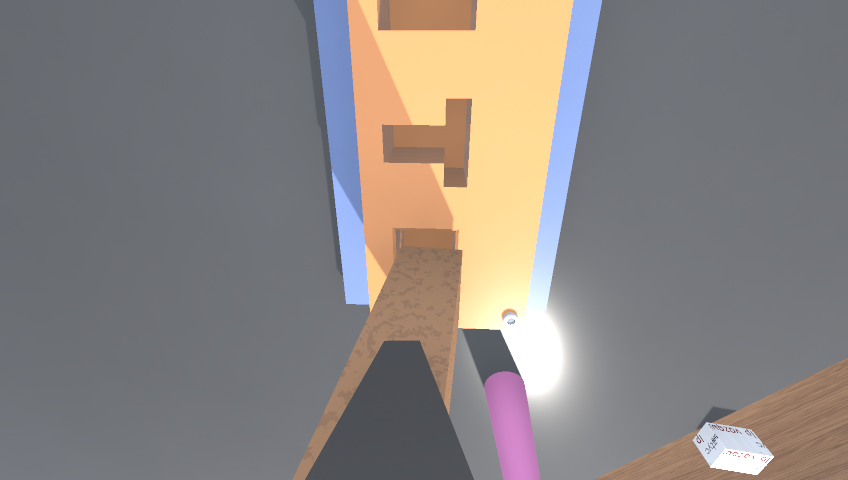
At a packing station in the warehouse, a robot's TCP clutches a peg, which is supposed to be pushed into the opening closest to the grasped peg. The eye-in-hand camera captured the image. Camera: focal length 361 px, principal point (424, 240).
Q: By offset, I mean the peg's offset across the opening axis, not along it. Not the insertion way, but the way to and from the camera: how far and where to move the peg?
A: 3.0 mm closer to the camera
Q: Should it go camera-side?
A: Yes.
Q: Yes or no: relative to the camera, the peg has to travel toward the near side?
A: Yes
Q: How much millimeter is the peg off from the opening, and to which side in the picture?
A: 2.7 mm to the right
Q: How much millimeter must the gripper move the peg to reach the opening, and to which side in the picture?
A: 2.7 mm to the left
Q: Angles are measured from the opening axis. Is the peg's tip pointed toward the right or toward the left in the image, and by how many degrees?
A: Toward the right, 6°
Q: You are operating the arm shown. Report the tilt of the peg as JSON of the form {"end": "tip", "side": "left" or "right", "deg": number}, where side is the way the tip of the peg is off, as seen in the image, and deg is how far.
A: {"end": "tip", "side": "right", "deg": 6}
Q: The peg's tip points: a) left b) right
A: b
